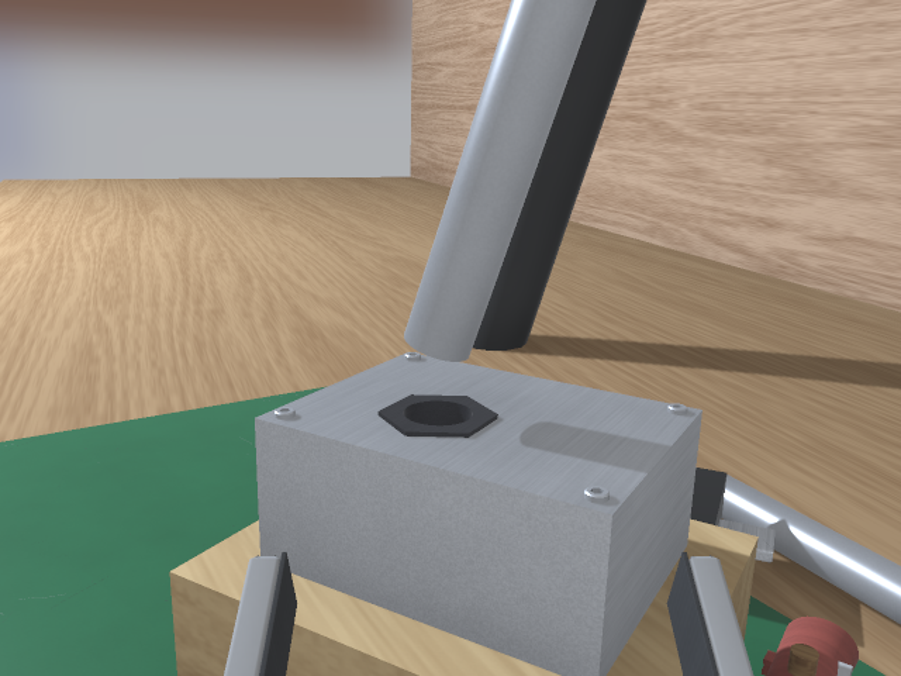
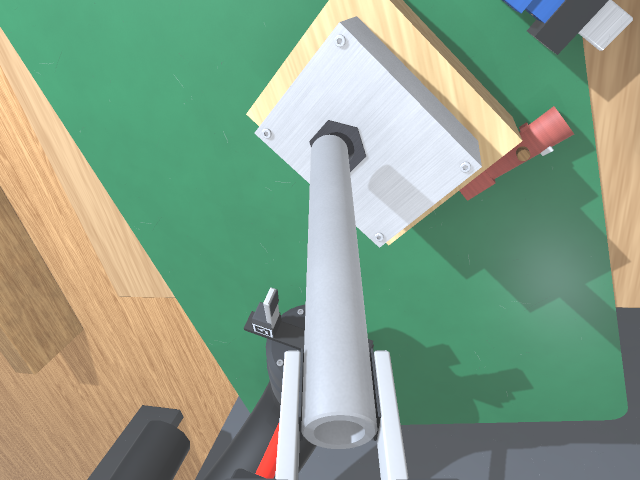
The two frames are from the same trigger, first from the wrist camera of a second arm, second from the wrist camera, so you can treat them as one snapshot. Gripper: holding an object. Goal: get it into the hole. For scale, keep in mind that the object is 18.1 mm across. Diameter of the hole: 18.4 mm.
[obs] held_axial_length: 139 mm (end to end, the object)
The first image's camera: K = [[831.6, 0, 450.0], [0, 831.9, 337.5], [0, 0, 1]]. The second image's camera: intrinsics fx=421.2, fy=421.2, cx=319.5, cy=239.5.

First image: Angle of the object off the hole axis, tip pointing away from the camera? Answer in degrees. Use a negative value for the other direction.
6

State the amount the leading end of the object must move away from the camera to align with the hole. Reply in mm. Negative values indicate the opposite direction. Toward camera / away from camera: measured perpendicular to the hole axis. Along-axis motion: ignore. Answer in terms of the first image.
-4

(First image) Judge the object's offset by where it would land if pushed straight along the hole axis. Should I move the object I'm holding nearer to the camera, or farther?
I should move it nearer.

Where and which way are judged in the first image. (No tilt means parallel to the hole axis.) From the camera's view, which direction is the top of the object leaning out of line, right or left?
Right

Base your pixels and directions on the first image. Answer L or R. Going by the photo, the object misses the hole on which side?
L

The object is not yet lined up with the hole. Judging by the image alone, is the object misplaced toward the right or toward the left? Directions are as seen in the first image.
Toward the left
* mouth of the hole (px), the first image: (438,412)
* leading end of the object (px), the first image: (436,345)
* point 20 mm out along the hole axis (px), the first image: (439,339)
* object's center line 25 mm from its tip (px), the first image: (466,258)
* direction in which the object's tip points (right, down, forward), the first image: [-0.31, 0.89, 0.35]
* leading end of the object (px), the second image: (329,151)
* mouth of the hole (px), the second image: (337,149)
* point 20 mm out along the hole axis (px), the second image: (327,162)
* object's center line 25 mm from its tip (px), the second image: (330,178)
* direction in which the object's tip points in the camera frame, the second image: [0.00, -0.64, 0.77]
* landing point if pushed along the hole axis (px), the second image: (337,140)
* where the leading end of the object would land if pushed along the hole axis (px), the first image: (435,406)

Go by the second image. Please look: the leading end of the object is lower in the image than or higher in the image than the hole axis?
higher

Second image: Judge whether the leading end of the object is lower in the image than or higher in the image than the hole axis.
higher
